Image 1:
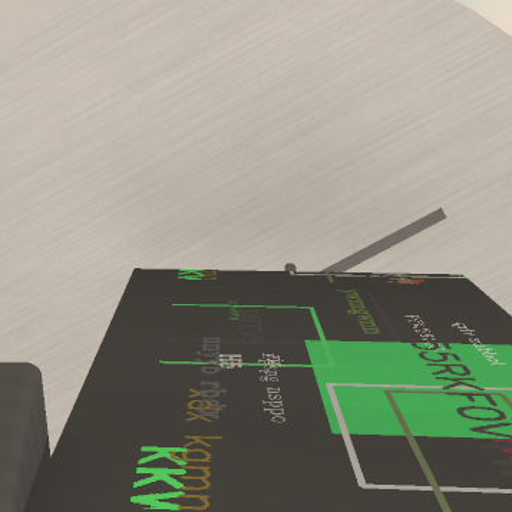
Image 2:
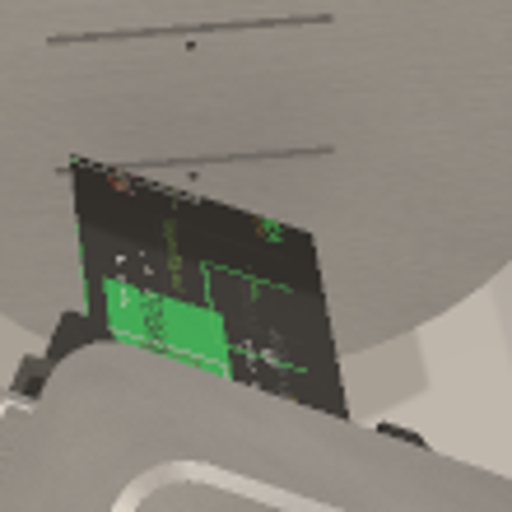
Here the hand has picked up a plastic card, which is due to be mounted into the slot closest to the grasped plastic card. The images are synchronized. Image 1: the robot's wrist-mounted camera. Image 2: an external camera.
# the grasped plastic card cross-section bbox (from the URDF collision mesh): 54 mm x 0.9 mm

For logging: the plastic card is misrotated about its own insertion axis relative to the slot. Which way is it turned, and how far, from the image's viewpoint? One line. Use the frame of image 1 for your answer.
clockwise 29 degrees
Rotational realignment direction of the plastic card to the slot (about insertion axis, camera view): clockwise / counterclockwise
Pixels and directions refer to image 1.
counterclockwise
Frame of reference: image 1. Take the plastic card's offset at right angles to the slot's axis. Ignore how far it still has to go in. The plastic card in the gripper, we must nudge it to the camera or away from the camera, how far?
Away from the camera, 4.1 mm.
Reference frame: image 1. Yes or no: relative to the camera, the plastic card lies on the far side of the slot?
No
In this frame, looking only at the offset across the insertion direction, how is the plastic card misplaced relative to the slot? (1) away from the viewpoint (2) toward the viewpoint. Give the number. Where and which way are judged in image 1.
2
